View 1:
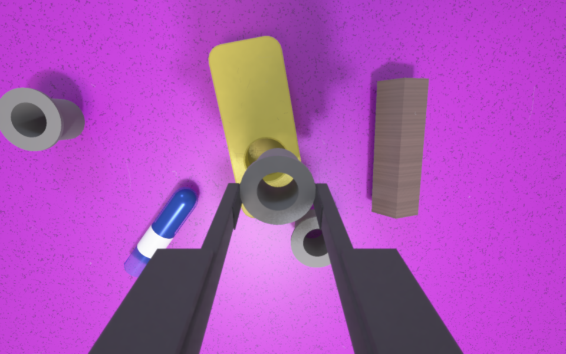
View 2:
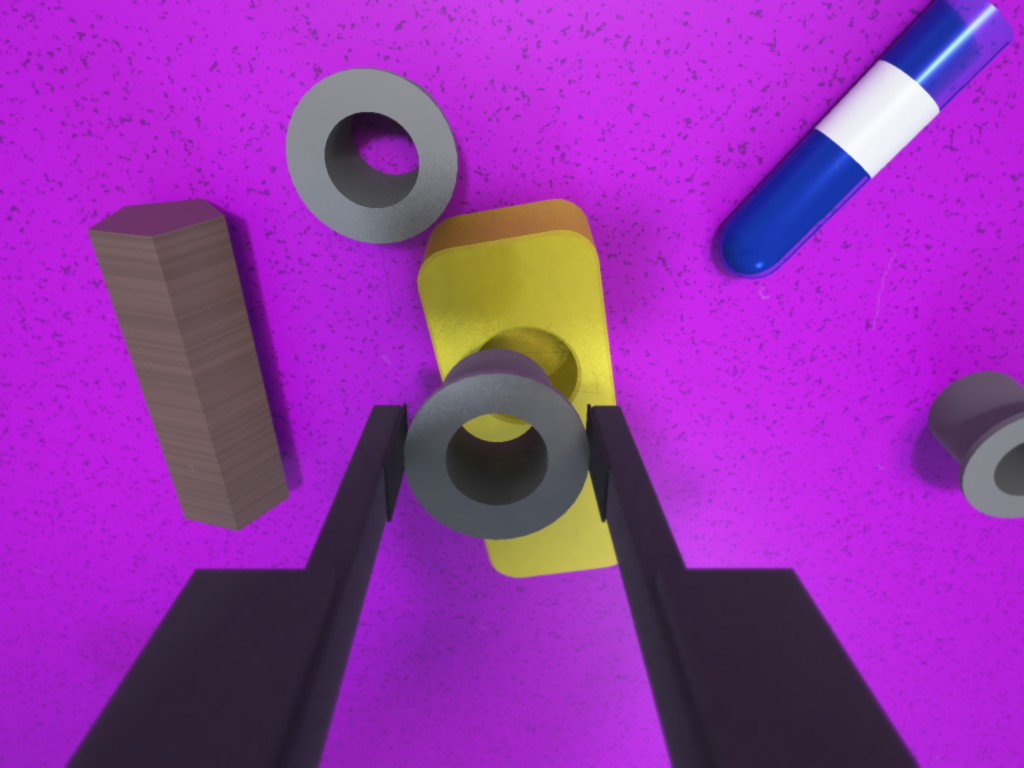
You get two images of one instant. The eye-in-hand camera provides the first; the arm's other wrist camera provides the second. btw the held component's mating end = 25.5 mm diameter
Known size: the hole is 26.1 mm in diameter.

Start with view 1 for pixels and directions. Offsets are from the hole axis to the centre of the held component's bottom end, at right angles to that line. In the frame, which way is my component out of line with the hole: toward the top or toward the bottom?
bottom

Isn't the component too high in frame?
No

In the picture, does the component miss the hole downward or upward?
It misses downward in the picture.

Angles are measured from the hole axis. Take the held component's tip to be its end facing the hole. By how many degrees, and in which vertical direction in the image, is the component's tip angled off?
10° up

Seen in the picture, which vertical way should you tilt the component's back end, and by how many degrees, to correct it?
Up, 10°

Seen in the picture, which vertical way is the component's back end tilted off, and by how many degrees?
Down, 10°

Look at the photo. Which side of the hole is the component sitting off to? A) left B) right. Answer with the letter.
B

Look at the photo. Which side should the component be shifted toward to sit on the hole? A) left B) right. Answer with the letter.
A
